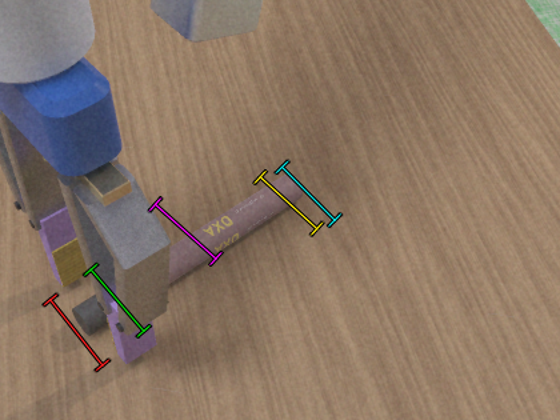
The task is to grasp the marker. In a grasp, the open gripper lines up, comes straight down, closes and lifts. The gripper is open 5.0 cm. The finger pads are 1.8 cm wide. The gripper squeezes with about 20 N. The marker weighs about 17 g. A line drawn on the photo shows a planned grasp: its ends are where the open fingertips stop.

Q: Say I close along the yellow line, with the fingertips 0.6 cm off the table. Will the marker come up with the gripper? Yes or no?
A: Yes
